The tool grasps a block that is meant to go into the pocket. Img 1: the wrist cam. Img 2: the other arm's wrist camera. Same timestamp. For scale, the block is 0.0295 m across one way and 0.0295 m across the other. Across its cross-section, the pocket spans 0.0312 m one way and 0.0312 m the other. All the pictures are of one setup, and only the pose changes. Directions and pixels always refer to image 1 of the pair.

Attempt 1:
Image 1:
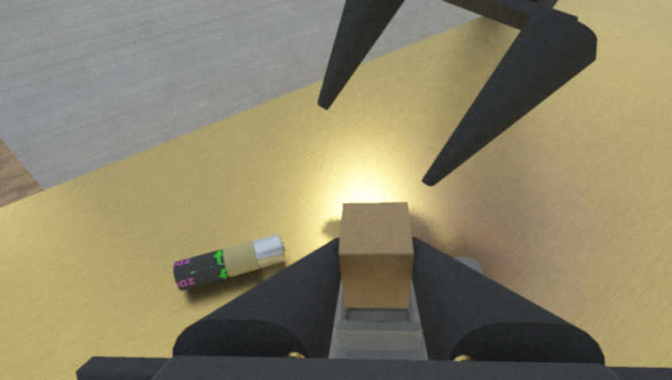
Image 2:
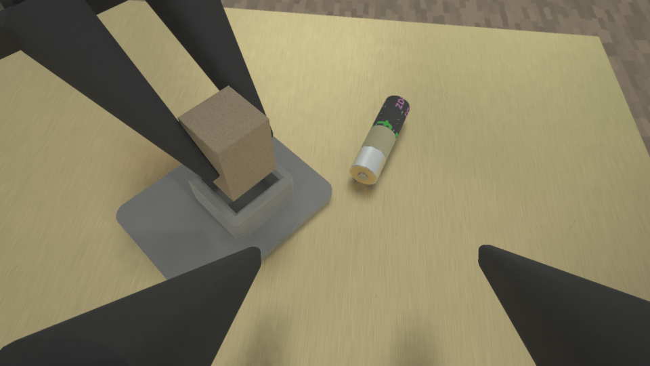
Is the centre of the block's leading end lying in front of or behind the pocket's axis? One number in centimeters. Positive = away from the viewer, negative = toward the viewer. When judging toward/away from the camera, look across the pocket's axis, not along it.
-0.01
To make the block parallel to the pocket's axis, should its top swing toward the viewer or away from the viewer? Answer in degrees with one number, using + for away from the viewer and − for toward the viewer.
0
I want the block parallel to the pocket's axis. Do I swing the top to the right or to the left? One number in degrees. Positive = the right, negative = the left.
0
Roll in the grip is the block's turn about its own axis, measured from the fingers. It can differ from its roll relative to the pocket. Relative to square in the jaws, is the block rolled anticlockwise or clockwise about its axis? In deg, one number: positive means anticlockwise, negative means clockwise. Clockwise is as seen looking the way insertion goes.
0
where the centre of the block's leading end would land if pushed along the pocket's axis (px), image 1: [376, 290]
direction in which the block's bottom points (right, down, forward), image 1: [0.07, 0.74, 0.67]

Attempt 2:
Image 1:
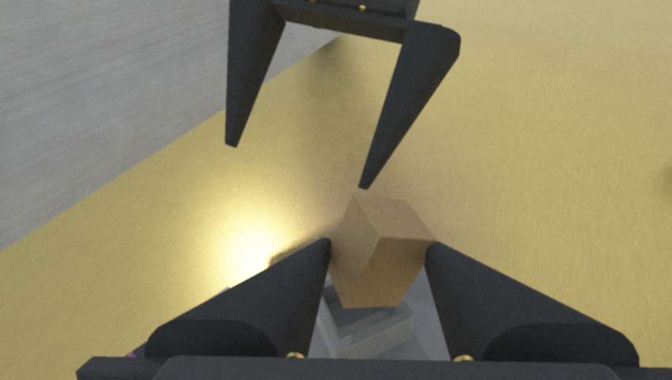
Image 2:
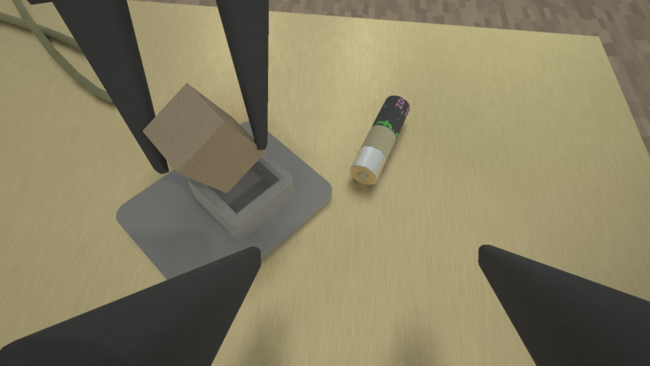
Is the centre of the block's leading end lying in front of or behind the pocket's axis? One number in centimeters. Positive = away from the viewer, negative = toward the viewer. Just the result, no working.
-0.35
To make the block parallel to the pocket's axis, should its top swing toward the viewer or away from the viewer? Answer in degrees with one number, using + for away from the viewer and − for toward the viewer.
-10
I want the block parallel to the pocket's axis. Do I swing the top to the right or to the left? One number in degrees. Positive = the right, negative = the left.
-24
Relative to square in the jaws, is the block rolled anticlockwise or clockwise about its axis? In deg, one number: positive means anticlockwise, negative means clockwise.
25
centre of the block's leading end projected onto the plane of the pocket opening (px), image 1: [360, 304]
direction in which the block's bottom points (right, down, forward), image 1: [-0.36, 0.82, 0.44]
